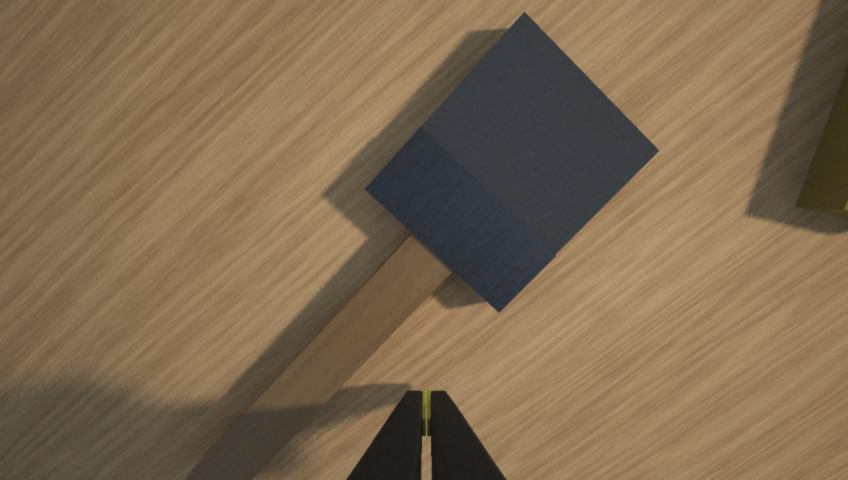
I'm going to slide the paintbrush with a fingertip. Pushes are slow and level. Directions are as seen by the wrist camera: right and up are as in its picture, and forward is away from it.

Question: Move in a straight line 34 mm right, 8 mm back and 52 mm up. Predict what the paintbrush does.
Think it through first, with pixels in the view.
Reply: The push goes from (426, 397) to (528, 250).
In the view, it goes mostly up.
The center of mass is at (431, 250).
The push's line passes right of the center of mass.
Pushing up, right of the center of mass, turns it counterclockwise.
Answer: It slides, and turns counterclockwise by about 15° (seen from above).
